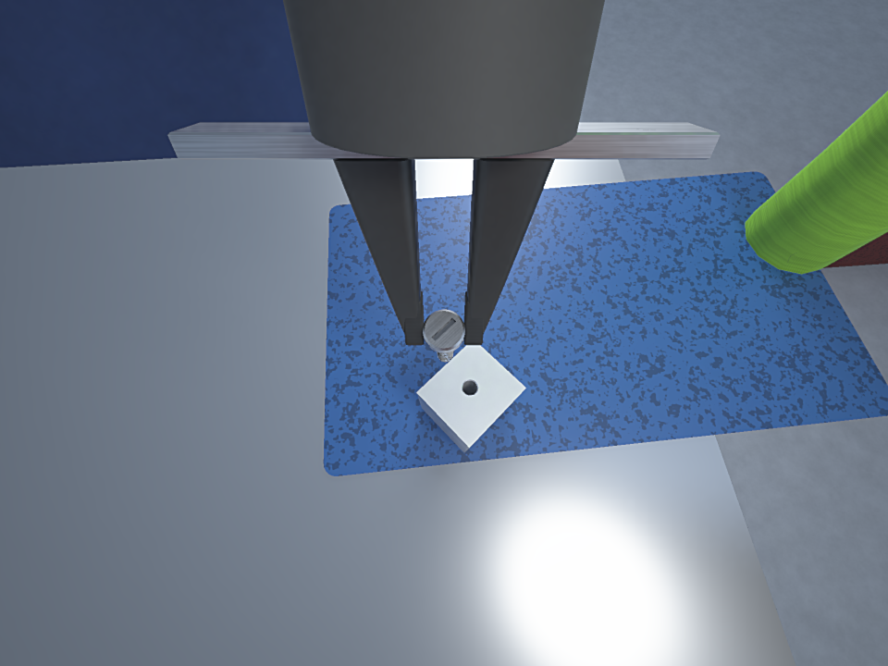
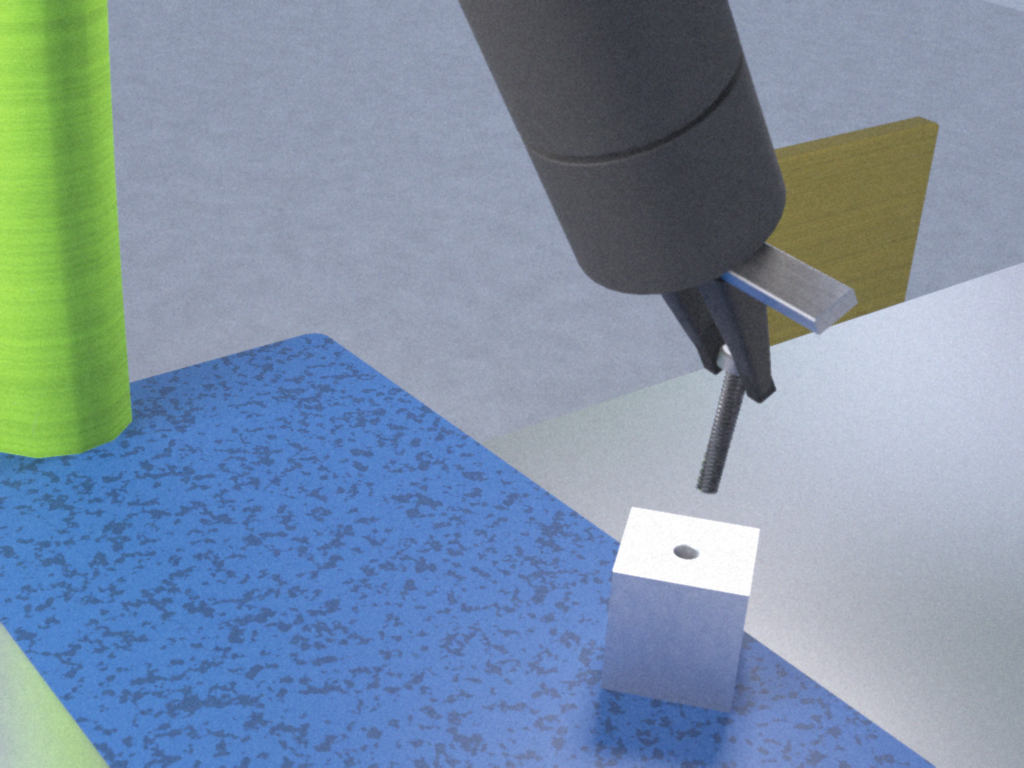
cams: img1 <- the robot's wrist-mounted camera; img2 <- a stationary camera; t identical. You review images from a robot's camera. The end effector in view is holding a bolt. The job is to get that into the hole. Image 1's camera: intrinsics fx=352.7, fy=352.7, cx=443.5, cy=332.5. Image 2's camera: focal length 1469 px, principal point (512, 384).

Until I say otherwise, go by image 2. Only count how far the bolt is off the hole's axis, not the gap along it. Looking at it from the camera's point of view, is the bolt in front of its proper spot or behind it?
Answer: front

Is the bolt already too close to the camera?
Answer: Yes

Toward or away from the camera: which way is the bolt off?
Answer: Toward the camera

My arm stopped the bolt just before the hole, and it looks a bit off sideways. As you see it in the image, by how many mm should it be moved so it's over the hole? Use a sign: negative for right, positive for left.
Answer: +3.9 mm

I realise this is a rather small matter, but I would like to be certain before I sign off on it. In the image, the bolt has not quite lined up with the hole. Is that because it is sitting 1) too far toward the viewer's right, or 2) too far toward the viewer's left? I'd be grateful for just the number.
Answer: 1

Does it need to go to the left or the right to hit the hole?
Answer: left

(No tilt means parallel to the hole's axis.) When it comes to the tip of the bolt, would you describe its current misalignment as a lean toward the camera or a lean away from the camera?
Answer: Toward

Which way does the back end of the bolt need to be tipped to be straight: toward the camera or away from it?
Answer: The back end needs to be tipped toward the camera.

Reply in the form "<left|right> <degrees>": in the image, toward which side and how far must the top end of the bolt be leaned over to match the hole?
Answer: left 7

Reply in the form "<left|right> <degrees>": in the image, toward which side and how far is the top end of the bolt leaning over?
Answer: right 7

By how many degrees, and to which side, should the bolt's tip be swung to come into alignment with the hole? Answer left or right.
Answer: 7 degrees, right
